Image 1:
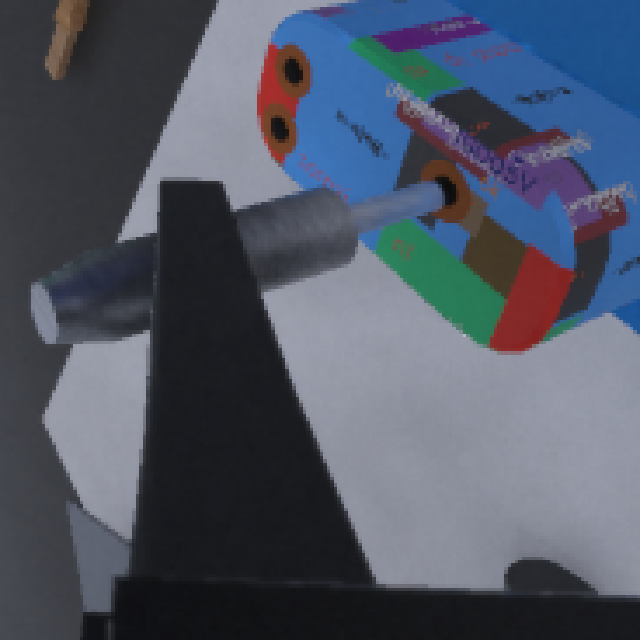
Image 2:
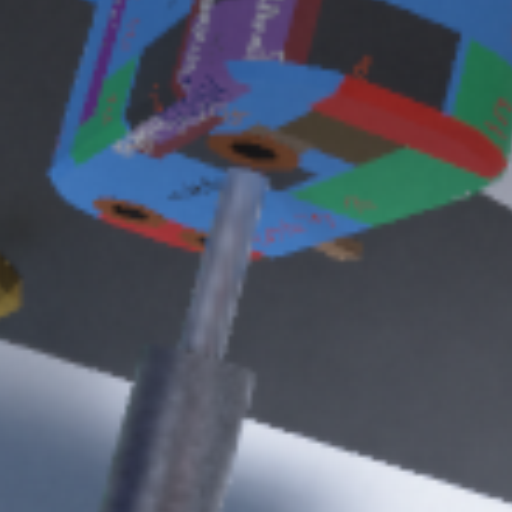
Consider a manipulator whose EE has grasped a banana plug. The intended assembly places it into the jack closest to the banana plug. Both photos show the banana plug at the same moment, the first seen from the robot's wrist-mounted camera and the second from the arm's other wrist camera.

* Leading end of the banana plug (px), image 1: (435, 194)
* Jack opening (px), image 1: (444, 191)
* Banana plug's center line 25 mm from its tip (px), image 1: (284, 240)
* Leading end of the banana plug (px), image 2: (248, 170)
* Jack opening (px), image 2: (253, 151)
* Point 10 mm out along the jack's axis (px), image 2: (226, 255)
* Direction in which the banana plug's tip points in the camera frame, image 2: [0.26, -0.95, 0.14]
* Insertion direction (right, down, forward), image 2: [0.27, -0.95, 0.18]
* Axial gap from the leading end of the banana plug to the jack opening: 1.9 mm
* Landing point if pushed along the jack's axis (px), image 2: (253, 150)
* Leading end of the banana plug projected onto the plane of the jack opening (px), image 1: (445, 191)
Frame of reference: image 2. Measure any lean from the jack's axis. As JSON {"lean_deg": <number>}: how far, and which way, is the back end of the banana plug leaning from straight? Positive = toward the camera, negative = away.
{"lean_deg": -2.2}
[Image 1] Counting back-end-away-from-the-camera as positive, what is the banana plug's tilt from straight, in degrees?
1.9 degrees
